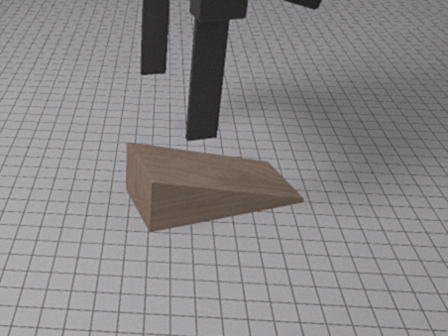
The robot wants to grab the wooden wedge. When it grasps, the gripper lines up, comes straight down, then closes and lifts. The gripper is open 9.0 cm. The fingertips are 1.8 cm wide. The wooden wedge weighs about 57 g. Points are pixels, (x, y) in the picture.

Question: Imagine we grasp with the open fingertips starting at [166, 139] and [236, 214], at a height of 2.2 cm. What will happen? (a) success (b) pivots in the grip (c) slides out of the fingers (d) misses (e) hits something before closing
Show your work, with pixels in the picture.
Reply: Way in: clear.
The fingers overlap it by 0.5 cm from their tips.
Width at the pads: 4.7 cm
Once gripped, the pads press on it about 10° from head-on.
Weight: about 57 g
Center of mass: [193, 184], 0.1 cm horizontally from the middle of where it's gripped
The pads can hold that.
Answer: a
